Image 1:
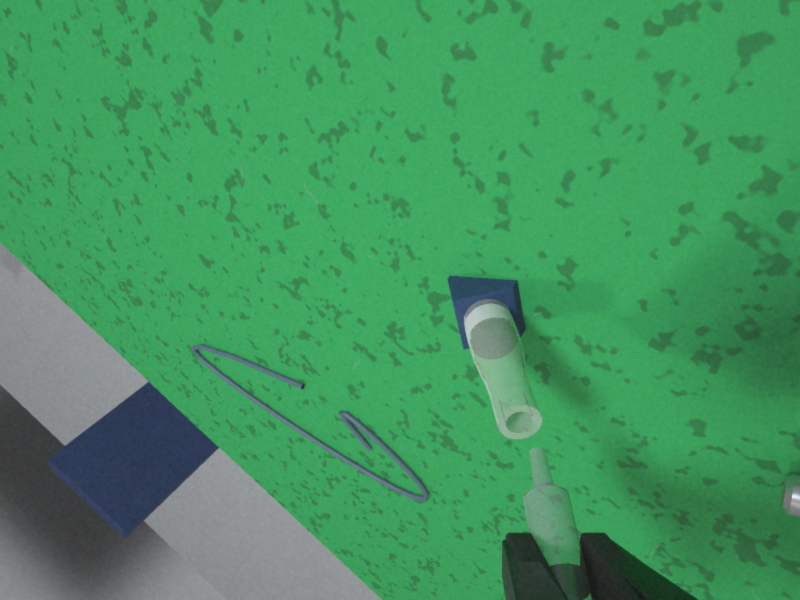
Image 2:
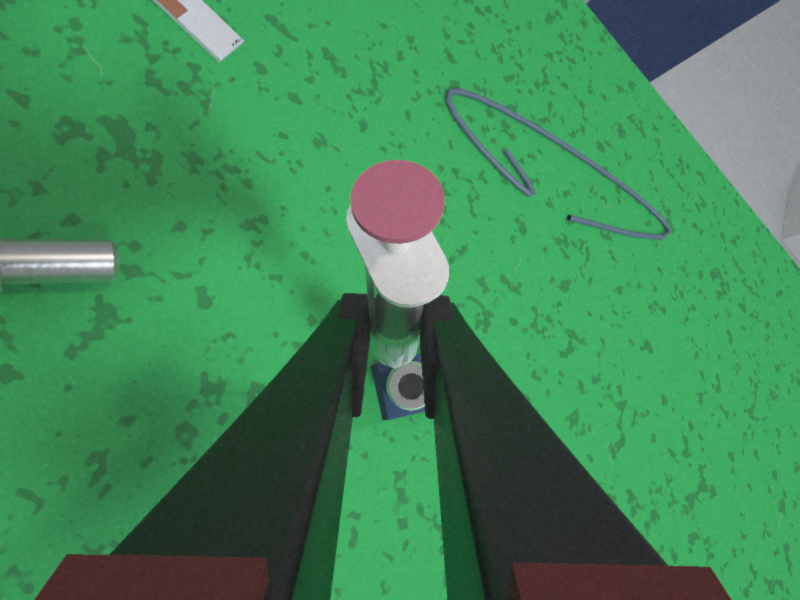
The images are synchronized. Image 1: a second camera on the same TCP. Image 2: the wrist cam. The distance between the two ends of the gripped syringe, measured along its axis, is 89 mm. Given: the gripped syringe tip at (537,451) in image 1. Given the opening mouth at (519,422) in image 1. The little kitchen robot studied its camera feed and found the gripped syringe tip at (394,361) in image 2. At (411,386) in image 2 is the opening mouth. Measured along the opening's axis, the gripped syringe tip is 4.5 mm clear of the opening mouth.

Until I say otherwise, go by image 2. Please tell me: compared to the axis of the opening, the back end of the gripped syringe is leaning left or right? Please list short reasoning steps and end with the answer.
Tip at (394,361)
50 mm back along its center line: (395,295)
If it were straight, that would be at (388,353)
The difference has a component of 6.7 px right
At about 4.4 px/mm, that's 6.7 / 4.4 = 1.5 mm
Its back end leans asin(1.5 / 50) = 2° that way, so its tip points left
So: right
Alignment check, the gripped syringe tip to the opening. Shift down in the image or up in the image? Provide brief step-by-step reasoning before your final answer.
Tip at (394,361), opening at (411,386)
Gap along the axis ≈ 4.5 mm
Pushed straight in, it lands at (395,361)
Its miss has a component of 24.9 px up in the image
Scale that way ≈ 3.16 px/mm
Offset = 24.9 / 3.16 = 7.9 mm
So: down
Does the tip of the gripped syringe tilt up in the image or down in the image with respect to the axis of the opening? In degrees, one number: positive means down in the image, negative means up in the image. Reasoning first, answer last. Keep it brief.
Tip at (394,361)
50 mm back along its center line: (395,295)
If it were straight, that would be at (388,353)
The difference has a component of 58.8 px up in the image
At about 4.38 px/mm, that's 58.8 / 4.38 = 13.4 mm
Its back end leans asin(13.4 / 50) = 16° that way, so its tip points down in the image
So: 16
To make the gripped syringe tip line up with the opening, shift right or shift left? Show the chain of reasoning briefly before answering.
Tip at (394,361), opening at (411,386)
Gap along the axis ≈ 4.5 mm
Pushed straight in, it lands at (395,361)
Its miss has a component of 16.1 px left
Scale that way ≈ 3.13 px/mm
Offset = 16.1 / 3.13 = 5.1 mm
So: right
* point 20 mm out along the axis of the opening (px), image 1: (535,470)
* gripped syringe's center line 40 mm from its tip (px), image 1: (564,588)
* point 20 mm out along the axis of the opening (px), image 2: (411,387)
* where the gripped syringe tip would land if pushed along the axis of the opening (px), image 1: (533,440)
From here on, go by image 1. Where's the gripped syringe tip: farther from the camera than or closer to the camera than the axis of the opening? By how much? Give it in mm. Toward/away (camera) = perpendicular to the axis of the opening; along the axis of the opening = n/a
farther, 9.1 mm
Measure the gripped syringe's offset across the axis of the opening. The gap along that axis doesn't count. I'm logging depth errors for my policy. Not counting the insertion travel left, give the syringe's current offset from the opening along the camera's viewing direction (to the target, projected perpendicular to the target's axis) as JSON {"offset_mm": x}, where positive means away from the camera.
{"offset_mm": 9.1}
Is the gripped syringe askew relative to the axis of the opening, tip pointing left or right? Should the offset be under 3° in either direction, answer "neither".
right
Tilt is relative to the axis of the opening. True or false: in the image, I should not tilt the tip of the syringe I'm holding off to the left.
False
